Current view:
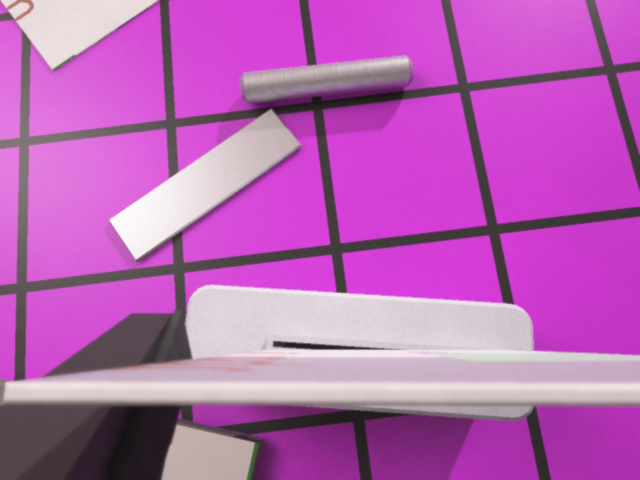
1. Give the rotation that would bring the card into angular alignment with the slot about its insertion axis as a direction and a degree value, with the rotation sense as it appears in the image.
clockwise 4 deg
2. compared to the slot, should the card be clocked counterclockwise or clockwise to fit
clockwise
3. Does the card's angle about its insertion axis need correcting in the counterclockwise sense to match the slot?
No.
